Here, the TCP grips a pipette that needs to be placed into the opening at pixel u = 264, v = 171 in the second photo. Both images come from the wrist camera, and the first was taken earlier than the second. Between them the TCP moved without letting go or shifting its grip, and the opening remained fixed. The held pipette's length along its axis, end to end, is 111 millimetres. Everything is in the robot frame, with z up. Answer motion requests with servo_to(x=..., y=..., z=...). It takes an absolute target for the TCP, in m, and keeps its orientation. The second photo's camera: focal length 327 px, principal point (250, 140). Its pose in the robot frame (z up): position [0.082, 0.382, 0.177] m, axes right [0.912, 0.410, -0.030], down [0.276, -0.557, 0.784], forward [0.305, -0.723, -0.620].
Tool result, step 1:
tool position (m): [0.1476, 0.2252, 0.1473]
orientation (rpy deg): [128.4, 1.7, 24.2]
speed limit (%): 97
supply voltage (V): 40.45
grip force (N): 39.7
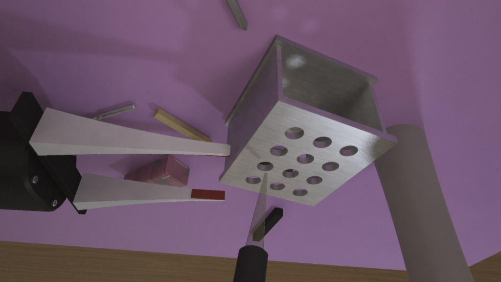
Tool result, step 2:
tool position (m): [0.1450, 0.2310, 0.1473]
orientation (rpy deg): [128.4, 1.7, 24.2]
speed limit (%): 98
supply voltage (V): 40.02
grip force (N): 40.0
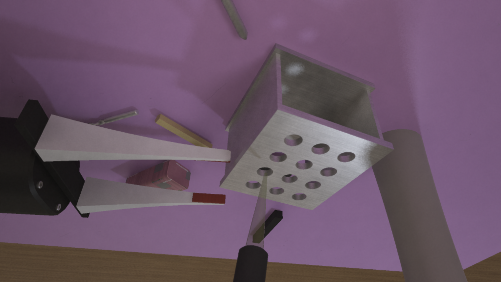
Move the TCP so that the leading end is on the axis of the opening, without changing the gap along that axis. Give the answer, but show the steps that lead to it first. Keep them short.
Now at [0.1450, 0.2310, 0.1473]
Move by [0.0036, -0.0088, 0.0000]
x: 0.1450 + 0.0036 = 0.1486
y: 0.2310 - 0.0088 = 0.2222
z: 0.1473 + 0.0000 = 0.1473
Final answer: servo_to(x=0.1486, y=0.2222, z=0.1473)
